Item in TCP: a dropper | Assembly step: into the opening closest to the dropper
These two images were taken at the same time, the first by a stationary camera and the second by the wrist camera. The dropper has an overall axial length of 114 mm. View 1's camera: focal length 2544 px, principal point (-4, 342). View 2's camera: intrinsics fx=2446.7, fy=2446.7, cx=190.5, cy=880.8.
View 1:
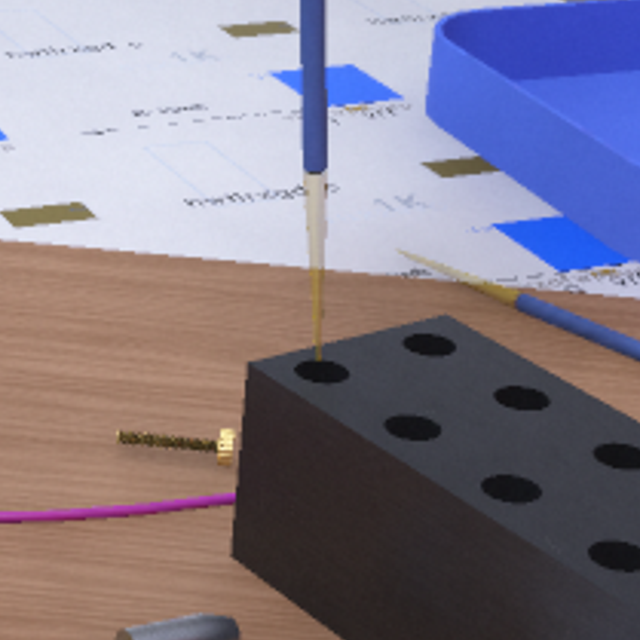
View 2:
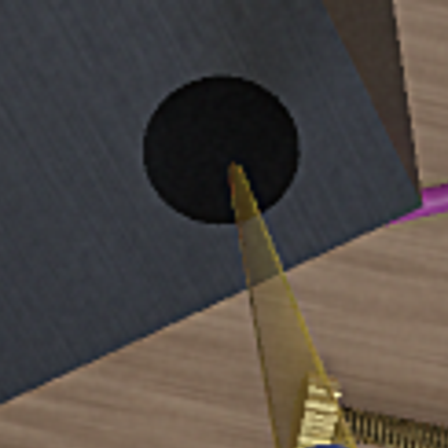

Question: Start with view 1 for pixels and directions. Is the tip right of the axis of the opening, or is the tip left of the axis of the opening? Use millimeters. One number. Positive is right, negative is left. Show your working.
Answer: Tip at (318, 360), opening at (322, 371)
Gap along the axis ≈ 2.6 mm
Pushed straight in, it lands at (317, 370)
Its miss has a component of 4.9 px left
Scale that way ≈ 4.31 px/mm
Offset = 4.9 / 4.31 = 1.1 mm
=> -1.1
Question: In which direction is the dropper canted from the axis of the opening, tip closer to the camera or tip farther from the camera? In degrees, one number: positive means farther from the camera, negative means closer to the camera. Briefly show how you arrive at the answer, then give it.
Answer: If it were straight, the dropper would be seen about 65° from end-on
It's seen about 63° from end-on
Its rear end leans 65 - 63 = 2° closer to the camera, so its tip points farther from the camera
=> +2
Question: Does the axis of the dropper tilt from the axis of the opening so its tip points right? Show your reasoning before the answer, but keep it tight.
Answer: Tip at (318, 360)
50 mm back along its center line: (315, 163)
If it were straight, that would be at (338, 159)
The difference has a component of 22.9 px left
At about 4.48 px/mm, that's 22.9 / 4.48 = 5.1 mm
Its rear end leans asin(5.1 / 50) = 6° that way, so its tip points right
=> yes
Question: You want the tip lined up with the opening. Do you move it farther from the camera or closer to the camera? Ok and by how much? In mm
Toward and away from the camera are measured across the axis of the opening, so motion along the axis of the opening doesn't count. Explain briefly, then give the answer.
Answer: View 1: tip at (318, 360), opening at (322, 371)
View 2: tip at (234, 170), opening at (221, 151)
Let g be the gap along the axis, d the offset away from view 1's camera, and s the offset to the right in view 1
s ≈ -1.1 mm
In view 1 it looks 2.4 mm out along the axis: 0.91 g + 0.42 d = 2.4
In view 2 it looks 1.5 mm out along the axis: 0.42 g + 0.88 d - 0.22 s = 1.5
Solving: g = 2.5 mm, d = 0.2 mm
=> closer, 0.2 mm
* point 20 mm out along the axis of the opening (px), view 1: (330, 293)
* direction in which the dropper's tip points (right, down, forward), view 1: [0.07, 0.89, 0.45]
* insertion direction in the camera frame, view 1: [-0.04, 0.91, 0.42]
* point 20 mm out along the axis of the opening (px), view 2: (222, 267)
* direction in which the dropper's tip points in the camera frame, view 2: [-0.11, -0.64, 0.76]
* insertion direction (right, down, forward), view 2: [0.00, -0.66, 0.75]
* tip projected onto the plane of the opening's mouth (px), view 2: (234, 156)
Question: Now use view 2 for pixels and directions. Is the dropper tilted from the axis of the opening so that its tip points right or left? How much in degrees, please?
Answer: left, 6 degrees
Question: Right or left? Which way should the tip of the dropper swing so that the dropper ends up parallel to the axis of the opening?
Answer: right
